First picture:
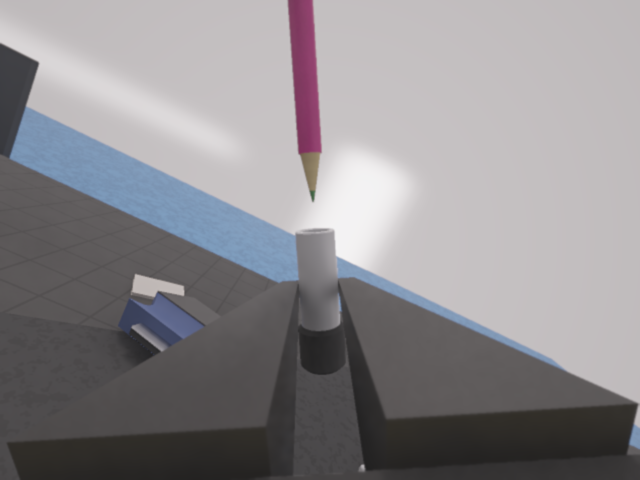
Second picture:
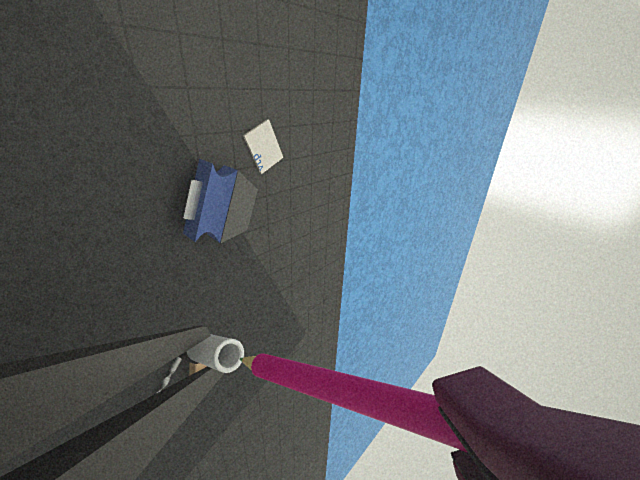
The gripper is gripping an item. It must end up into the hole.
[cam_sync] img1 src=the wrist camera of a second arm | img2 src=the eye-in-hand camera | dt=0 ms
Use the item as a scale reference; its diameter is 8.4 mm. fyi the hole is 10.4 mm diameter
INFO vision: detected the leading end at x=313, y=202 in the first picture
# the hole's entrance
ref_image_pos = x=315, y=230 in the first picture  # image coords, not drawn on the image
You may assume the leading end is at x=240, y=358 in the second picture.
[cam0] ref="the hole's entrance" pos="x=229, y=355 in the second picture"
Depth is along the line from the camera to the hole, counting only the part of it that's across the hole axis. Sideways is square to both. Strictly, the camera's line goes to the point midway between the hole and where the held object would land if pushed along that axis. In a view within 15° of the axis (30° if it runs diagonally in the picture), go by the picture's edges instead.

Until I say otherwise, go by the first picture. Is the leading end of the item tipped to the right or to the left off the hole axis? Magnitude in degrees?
0 deg
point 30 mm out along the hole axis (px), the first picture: x=309, y=143
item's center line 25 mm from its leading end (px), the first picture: x=308, y=129
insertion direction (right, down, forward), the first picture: [0.06, 0.98, 0.16]
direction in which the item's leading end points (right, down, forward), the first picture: [0.06, 0.98, 0.16]
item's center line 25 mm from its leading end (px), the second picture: x=272, y=368
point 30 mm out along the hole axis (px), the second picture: x=265, y=366
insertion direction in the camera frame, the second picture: [-0.67, 0.15, 0.72]
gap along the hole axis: 10 mm
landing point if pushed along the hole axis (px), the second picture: x=229, y=355
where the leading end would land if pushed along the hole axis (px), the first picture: x=315, y=230
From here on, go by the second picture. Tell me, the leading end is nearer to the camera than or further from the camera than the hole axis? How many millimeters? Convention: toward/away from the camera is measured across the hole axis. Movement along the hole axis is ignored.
0 mm
